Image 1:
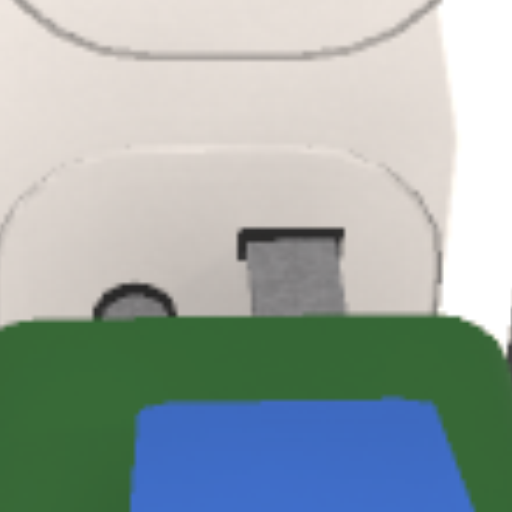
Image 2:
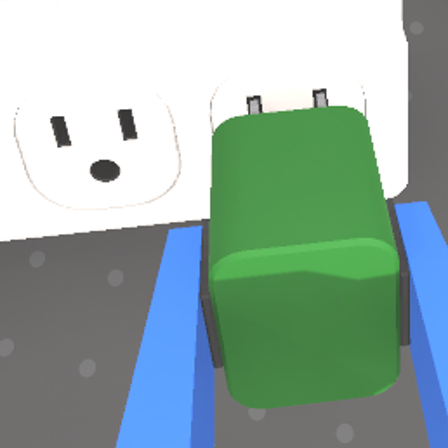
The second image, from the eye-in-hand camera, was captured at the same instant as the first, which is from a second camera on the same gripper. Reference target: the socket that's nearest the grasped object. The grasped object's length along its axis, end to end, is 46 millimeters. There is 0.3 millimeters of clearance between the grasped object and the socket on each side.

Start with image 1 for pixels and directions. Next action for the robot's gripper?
It's lined up and straight, so guide it straight in.
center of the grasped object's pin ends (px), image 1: (216, 315)
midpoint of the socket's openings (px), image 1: (215, 314)
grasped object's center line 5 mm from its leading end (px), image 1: (219, 362)
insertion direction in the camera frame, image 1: [-0.08, -0.50, 0.86]
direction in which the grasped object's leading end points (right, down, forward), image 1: [-0.08, -0.50, 0.86]
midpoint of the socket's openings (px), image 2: (290, 128)
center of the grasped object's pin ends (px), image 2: (290, 128)
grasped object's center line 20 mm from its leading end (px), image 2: (297, 204)
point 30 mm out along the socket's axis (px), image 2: (301, 248)
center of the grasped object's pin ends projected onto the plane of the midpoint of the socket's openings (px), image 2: (290, 128)
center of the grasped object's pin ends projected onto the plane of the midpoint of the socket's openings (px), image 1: (215, 314)
